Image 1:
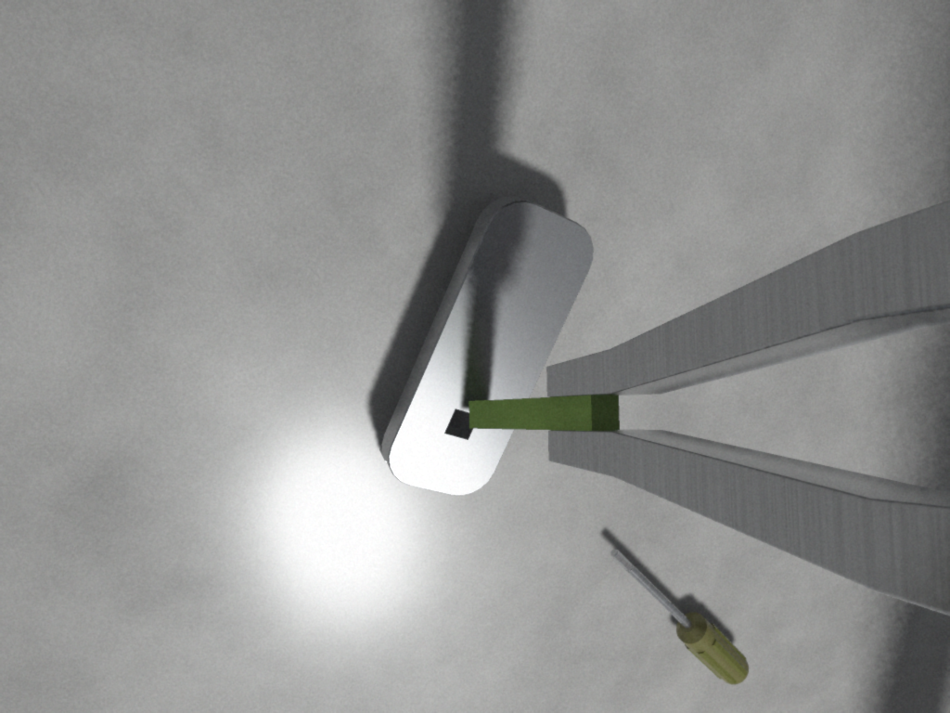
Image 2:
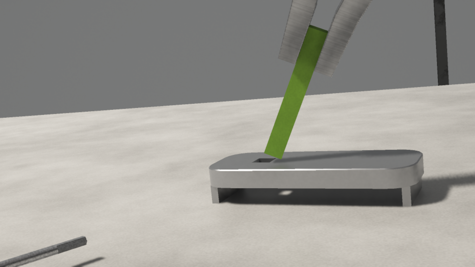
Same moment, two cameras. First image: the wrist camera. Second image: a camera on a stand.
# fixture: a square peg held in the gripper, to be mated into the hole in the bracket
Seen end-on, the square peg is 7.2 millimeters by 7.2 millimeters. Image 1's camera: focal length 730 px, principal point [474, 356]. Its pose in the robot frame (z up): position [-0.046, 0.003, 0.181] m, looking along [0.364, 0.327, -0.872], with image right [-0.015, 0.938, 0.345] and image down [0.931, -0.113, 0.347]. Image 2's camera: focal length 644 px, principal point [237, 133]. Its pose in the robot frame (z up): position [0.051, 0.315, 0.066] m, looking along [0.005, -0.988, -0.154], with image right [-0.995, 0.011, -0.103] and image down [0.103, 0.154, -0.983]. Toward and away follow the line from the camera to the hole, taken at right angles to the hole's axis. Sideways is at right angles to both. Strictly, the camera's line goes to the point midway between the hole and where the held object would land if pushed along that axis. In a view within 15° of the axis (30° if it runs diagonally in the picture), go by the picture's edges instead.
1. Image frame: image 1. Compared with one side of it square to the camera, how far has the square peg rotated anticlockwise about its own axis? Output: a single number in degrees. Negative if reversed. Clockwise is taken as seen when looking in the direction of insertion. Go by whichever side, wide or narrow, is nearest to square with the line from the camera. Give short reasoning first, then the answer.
Across its tip, its midline runs from [480, 401] to [481, 428]
Square to the camera, that would run from [480, 401] to [481, 428]
So it's rolled about 0°
So: 0

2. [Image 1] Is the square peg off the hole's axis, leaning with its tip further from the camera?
yes

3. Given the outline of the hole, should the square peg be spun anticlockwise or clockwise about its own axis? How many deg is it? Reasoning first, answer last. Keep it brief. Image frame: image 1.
Across its tip, its midline runs from [480, 401] to [481, 428]
Matched to the hole, that would run from [483, 401] to [478, 427]
So it's rolled about 15° anticlockwise
So: 15° clockwise

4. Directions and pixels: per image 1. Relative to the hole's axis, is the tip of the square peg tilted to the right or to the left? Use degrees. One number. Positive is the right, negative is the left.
-22

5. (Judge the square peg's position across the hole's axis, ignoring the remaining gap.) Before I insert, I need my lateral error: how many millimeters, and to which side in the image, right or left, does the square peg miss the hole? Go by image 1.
5.7 mm, right

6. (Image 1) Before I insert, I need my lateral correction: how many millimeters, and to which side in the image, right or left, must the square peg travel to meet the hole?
5.7 mm, left

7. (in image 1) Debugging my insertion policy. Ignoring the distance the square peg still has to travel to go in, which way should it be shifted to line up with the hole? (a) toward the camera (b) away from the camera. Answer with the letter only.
b

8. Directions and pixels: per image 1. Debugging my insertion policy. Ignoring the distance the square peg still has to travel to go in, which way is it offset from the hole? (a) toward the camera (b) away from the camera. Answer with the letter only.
a
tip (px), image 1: [481, 414]
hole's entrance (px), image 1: [461, 424]
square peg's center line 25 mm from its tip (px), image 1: [533, 413]
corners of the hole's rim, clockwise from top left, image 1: [455, 408], [479, 415], [468, 440], [443, 433]
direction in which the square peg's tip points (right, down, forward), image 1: [-0.48, 0.08, 0.87]
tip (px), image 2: [273, 153]
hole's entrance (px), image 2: [264, 160]
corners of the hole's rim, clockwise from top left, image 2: [251, 162], [258, 158], [276, 158], [269, 162]
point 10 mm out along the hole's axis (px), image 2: [261, 135]
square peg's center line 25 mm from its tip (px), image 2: [294, 95]
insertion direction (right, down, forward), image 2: [0.10, 0.98, 0.15]
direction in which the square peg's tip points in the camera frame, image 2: [-0.30, 0.90, 0.32]
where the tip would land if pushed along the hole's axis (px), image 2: [274, 161]
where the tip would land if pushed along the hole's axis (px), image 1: [476, 409]

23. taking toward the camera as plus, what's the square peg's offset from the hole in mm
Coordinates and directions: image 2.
+4.1 mm

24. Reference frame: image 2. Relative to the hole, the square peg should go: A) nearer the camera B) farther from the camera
B

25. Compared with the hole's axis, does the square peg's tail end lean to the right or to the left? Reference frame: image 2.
right

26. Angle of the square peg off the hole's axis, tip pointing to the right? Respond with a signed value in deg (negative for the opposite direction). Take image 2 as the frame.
-24
